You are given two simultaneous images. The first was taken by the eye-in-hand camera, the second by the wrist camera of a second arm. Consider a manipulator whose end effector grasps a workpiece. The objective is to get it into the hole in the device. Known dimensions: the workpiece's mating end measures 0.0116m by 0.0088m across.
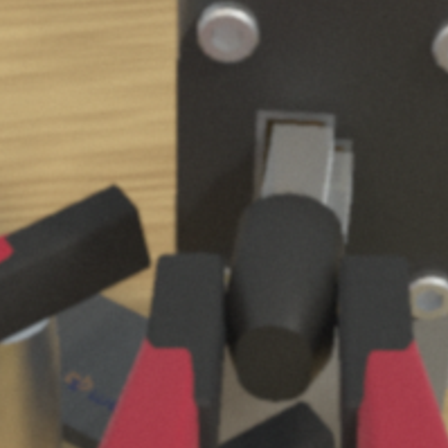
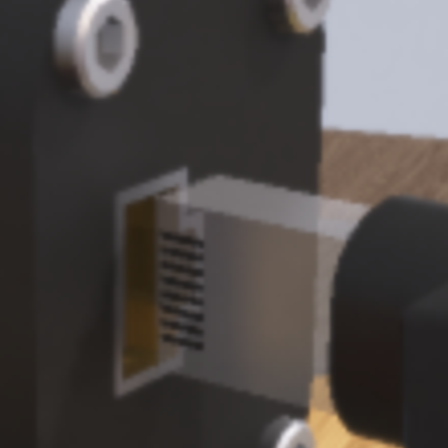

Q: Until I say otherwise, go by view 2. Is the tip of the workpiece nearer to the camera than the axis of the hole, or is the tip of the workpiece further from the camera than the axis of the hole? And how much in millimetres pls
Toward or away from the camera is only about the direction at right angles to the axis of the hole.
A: 0.9 mm further
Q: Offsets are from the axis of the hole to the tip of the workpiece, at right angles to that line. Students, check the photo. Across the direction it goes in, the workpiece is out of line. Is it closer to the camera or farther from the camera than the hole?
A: Farther
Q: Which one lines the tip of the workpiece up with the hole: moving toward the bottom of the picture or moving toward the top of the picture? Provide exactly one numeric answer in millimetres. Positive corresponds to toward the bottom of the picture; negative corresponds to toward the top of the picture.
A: +1.1
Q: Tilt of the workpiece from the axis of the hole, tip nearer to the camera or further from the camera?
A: Further
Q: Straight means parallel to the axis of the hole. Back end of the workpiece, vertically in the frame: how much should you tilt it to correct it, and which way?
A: 2°, up
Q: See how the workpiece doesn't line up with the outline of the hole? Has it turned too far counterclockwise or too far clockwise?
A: counterclockwise
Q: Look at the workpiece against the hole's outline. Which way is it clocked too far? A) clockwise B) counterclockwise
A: B
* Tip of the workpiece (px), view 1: (303, 167)
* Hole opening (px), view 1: (293, 163)
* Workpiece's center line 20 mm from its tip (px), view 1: (286, 277)
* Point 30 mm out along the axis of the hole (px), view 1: (288, 331)
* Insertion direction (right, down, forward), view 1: [0.01, -0.66, 0.75]
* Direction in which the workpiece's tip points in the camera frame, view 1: [0.09, -0.67, 0.74]
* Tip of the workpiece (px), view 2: (184, 271)
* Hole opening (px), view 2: (150, 282)
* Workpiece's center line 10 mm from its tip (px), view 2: (309, 300)
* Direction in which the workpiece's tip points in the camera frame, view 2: [-0.80, -0.28, 0.53]
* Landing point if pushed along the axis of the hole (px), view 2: (160, 267)
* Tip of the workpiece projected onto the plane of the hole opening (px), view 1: (303, 157)
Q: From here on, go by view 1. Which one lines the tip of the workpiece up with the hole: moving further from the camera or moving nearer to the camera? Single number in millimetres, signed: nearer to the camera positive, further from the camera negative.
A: -0.7
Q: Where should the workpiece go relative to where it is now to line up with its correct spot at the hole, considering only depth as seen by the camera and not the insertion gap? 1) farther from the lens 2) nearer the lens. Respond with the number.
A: 1
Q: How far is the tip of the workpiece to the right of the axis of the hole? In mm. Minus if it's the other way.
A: +1.2
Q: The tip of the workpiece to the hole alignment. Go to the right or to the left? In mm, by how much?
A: 1.2 mm left
